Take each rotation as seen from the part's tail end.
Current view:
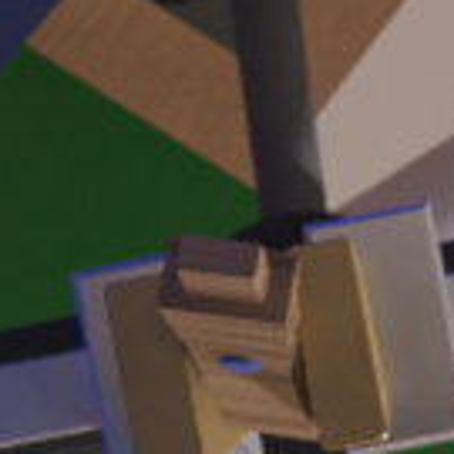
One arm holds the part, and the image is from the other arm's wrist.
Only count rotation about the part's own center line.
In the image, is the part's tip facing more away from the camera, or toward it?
Toward
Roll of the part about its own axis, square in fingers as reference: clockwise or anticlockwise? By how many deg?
19.2° anticlockwise
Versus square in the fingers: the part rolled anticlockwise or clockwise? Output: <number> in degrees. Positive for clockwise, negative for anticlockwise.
-19.2
